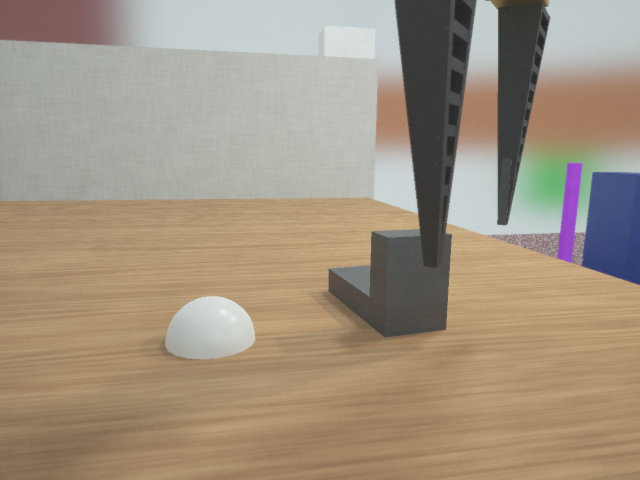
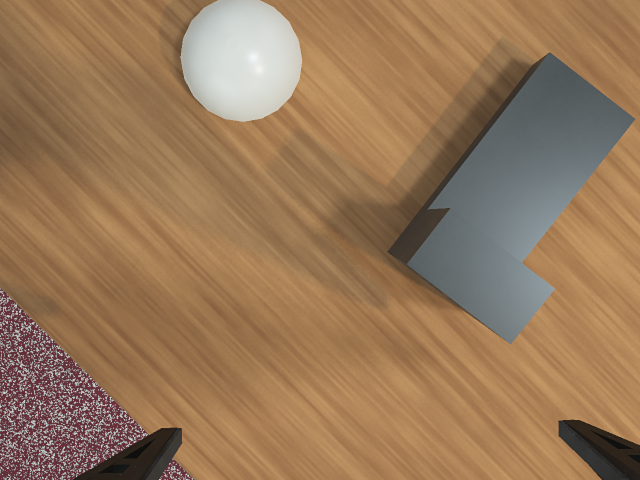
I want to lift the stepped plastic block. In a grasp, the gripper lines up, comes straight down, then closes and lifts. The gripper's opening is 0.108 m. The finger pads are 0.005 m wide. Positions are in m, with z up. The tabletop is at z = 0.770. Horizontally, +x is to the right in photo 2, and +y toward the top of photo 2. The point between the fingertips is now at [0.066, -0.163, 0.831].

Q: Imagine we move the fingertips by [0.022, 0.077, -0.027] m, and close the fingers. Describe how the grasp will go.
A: The fingers miss it, and close on air.
